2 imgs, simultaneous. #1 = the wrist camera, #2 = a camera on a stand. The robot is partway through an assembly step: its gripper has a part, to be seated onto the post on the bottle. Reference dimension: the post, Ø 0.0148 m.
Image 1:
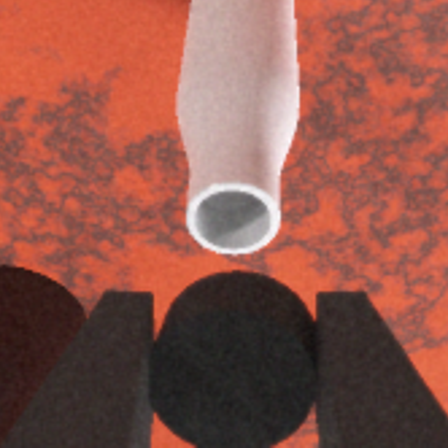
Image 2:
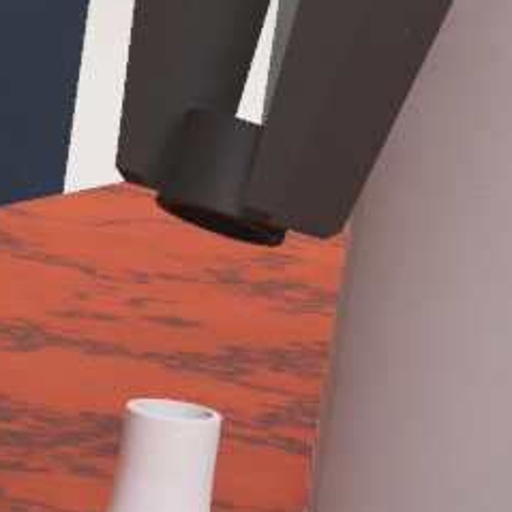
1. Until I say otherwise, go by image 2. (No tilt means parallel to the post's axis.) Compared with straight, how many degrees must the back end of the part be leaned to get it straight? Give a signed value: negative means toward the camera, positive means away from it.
-17.5°
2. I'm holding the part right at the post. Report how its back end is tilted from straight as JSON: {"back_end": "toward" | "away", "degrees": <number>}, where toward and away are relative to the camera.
{"back_end": "away", "degrees": 17.5}
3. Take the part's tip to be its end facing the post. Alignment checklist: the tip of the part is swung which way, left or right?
left
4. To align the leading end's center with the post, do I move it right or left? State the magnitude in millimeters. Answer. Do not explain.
2.6 mm left
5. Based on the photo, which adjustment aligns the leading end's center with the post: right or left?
left
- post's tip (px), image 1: (232, 220)
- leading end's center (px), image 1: (239, 338)
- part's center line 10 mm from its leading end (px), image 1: (233, 369)
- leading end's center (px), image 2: (218, 223)
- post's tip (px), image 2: (174, 409)
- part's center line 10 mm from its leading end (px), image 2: (239, 162)
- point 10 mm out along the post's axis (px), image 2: (183, 346)
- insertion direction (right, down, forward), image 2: [-0.14, 0.97, 0.19]
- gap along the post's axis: 29.4 mm
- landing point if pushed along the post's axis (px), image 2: (190, 411)
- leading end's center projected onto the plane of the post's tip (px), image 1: (243, 210)
